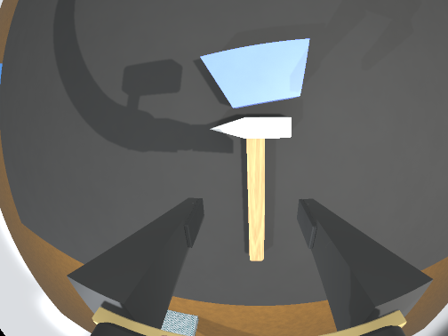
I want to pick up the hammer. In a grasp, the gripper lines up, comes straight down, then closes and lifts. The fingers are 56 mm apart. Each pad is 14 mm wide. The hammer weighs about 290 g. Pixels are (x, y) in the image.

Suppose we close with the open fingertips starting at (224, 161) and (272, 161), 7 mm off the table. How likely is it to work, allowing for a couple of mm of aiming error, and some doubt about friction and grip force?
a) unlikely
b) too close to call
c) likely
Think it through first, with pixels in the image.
Way in: clear.
The fingers overlap it by 10 mm from their tips.
Width at the pads: 20 mm
Once gripped, the pads press on it head-on.
Weight: about 290 g
Center of mass: (257, 137), 28 mm horizontally from the middle of where it's gripped
The pads can hold that.
Answer: c
